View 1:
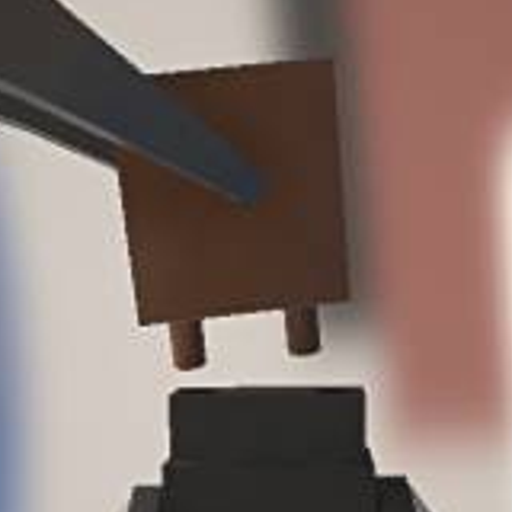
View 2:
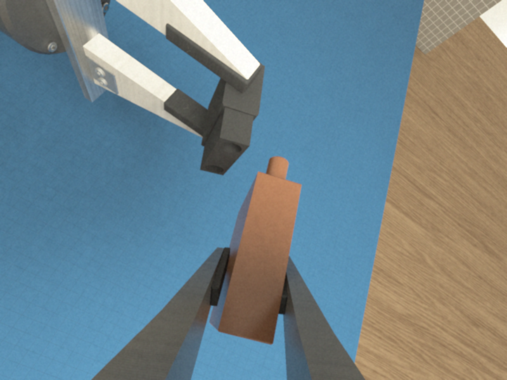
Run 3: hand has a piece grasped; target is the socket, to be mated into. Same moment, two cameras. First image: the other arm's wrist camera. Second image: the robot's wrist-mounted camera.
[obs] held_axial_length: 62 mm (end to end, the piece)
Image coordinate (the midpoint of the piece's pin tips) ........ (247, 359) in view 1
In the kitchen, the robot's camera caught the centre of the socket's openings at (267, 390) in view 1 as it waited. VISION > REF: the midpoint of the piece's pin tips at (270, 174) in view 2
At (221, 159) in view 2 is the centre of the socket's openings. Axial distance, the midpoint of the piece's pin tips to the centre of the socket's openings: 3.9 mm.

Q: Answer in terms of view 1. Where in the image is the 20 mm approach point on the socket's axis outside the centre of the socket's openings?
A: (265, 289)

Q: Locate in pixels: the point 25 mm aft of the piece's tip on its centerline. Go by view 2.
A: (257, 229)

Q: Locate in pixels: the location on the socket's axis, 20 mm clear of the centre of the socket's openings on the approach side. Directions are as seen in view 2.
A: (214, 204)

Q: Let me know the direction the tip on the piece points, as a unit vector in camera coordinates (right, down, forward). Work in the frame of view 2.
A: [0.22, -0.89, 0.40]

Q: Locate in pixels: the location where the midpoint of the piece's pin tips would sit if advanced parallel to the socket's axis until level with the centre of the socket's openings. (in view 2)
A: (271, 166)

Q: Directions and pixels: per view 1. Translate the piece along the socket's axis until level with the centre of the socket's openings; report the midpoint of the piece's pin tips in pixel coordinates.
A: (248, 376)

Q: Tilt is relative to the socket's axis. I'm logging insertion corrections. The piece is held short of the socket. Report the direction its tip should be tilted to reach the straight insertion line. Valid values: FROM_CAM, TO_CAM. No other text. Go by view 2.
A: TO_CAM

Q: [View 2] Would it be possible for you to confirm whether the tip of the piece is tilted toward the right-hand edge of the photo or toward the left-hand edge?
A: It is tilted toward the right-hand edge.

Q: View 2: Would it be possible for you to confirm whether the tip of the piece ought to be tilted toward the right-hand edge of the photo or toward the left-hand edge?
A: It ought to be tilted toward the left-hand edge.

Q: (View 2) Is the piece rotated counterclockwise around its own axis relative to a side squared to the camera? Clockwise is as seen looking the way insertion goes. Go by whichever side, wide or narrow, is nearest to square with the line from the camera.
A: No

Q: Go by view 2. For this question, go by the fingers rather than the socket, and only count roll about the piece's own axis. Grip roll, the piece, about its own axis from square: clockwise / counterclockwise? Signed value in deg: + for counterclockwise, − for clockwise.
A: -9.4

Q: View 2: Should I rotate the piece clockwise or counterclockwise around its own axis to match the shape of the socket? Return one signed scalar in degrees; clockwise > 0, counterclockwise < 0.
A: +11.0

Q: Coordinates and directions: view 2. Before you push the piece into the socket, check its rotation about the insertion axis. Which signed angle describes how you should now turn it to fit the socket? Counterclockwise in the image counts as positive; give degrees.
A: -11.0°

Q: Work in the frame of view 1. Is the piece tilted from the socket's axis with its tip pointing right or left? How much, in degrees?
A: 4.5° right
